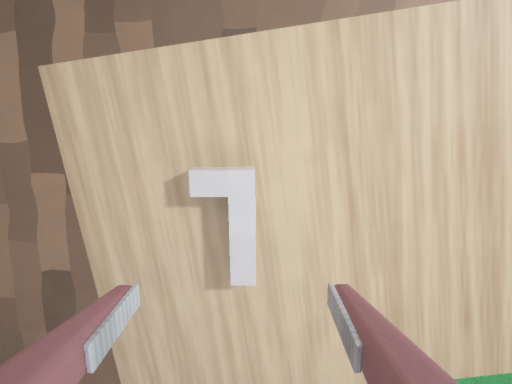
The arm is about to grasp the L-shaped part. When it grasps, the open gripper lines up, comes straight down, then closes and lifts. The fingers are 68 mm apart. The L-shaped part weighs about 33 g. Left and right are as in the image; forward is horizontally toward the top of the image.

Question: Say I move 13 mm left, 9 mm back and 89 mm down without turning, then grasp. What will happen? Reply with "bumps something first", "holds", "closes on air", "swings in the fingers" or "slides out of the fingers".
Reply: closes on air

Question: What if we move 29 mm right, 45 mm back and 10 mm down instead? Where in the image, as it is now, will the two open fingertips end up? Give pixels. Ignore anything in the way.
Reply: [225, 378] and [385, 378]

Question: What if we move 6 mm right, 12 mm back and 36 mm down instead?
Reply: [181, 278] and [321, 277]

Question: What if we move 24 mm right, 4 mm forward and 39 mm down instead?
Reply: [219, 244] and [359, 243]

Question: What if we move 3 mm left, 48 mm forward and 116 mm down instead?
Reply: [193, 146] and [290, 145]
